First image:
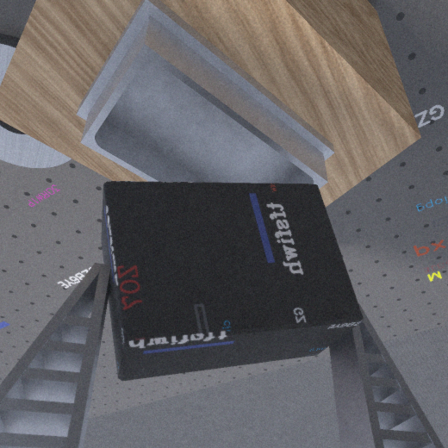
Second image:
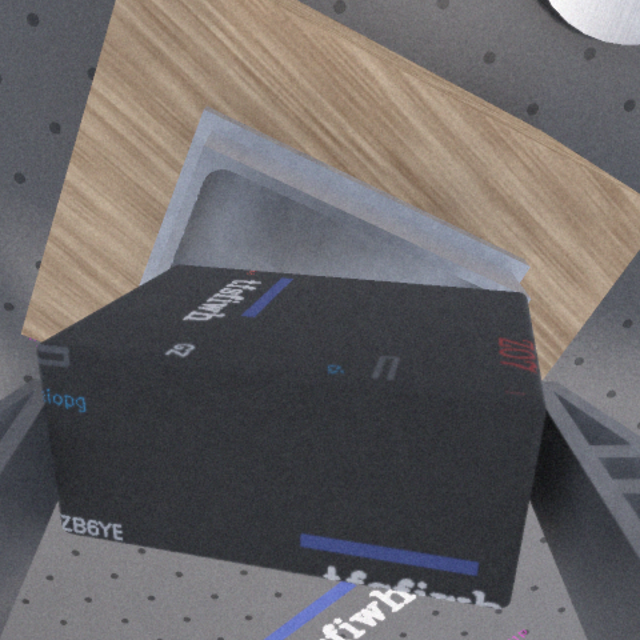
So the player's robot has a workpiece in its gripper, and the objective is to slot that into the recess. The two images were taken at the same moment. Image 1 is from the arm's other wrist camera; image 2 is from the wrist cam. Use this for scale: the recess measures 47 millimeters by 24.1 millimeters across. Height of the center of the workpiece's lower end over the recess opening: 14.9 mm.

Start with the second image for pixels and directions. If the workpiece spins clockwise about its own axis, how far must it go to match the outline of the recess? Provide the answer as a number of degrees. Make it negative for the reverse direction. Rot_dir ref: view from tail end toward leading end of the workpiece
25
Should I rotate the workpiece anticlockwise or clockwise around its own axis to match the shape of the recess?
clockwise
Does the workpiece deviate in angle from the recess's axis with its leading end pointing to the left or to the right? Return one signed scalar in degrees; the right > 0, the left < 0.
13
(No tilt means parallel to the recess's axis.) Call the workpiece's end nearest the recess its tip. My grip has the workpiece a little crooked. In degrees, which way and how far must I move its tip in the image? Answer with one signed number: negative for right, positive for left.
13°
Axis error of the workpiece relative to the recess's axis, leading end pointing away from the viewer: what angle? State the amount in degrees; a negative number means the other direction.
9
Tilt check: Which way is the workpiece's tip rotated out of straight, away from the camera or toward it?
The tip is rotated 9° away from the camera.
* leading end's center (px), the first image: (208, 212)
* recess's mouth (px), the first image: (210, 163)
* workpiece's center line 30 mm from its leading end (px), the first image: (238, 345)
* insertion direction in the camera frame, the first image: [-0.01, -0.84, 0.54]
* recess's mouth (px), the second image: (332, 310)
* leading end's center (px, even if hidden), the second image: (337, 355)
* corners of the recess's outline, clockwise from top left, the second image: (210, 161), (516, 303), (430, 430), (150, 317)
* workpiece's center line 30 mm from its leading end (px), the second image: (272, 471)
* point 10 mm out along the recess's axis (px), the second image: (335, 341)
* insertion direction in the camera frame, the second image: [0.00, -0.52, 0.85]
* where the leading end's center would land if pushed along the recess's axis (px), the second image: (332, 308)
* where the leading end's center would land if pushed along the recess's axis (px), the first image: (209, 164)
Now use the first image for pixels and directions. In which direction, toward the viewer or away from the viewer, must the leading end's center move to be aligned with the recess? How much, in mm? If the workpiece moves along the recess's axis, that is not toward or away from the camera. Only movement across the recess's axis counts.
0 mm
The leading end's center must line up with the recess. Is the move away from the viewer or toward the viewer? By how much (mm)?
0 mm
